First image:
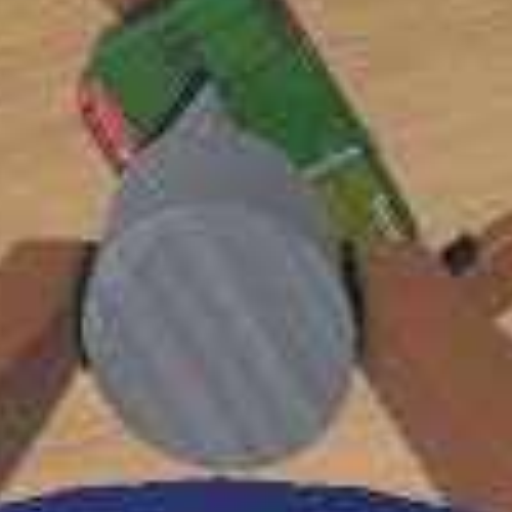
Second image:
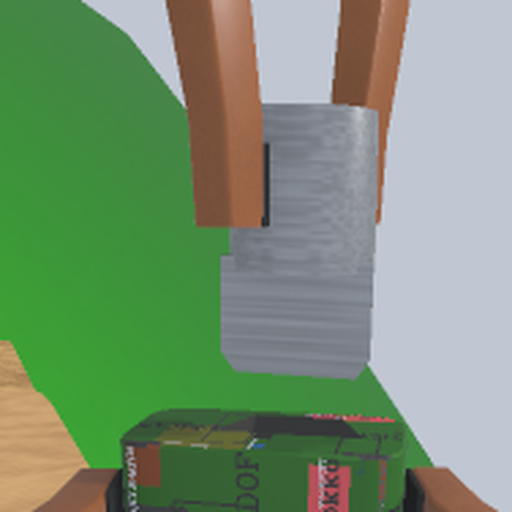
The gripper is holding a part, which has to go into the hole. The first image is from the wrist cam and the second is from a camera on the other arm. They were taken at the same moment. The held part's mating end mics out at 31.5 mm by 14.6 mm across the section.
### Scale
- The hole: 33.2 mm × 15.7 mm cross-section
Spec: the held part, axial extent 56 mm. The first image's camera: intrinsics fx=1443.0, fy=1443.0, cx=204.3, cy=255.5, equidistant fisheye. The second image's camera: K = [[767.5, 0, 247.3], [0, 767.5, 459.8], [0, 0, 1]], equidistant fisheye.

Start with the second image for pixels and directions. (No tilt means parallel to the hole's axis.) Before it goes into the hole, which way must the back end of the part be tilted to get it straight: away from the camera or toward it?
The back end must be tilted 2° away from the camera.
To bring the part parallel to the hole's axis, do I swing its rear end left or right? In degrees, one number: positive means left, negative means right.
1
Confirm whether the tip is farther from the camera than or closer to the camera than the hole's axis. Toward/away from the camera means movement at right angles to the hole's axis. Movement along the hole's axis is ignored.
Closer
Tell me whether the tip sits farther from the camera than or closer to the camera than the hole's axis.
Closer
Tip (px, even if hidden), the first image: (220, 194)
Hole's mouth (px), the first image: (215, 183)
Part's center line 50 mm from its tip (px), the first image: (220, 323)
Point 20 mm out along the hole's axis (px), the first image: (212, 227)
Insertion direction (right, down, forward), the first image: [0.03, -0.35, 0.94]
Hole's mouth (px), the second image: (293, 425)
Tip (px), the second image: (299, 369)
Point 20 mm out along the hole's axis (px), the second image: (293, 336)
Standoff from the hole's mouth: 13.2 mm
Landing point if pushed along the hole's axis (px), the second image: (299, 427)
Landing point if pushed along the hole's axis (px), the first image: (221, 166)
